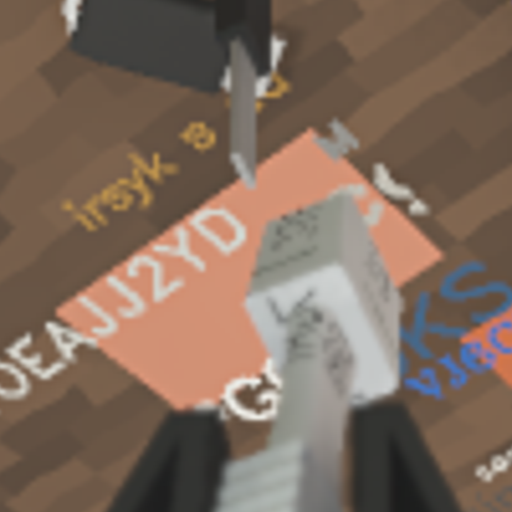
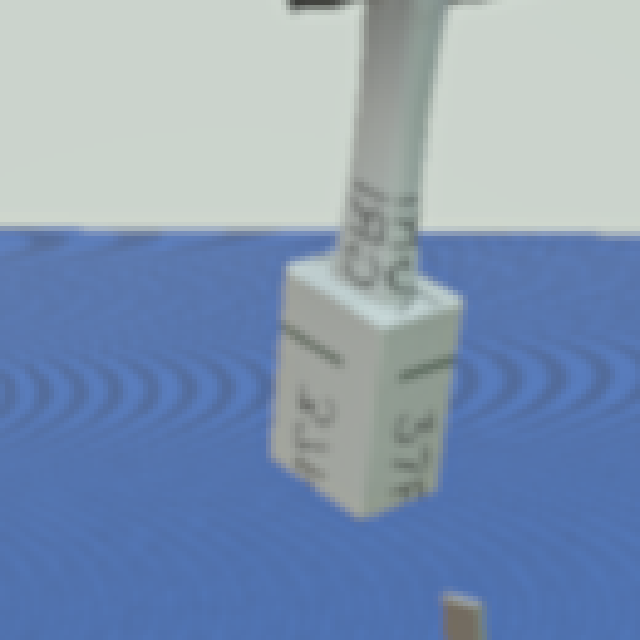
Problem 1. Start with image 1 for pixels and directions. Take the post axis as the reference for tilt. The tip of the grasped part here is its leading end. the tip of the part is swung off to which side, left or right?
right
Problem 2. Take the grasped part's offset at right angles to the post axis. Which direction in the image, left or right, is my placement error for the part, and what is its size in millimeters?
Right, 9.3 mm
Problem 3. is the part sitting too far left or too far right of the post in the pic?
too far right
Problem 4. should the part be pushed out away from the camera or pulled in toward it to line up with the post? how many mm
pulled in toward the camera, 2.1 mm
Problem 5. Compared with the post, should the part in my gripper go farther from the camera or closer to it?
It should go closer to the camera.
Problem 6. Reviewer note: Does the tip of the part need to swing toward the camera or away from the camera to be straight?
The tip needs to swing 17° toward the camera.
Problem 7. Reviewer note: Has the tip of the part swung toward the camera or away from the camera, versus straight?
The tip has swung 17° away from the camera.
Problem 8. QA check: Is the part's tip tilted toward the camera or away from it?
The tip is tilted 17° away from the camera.
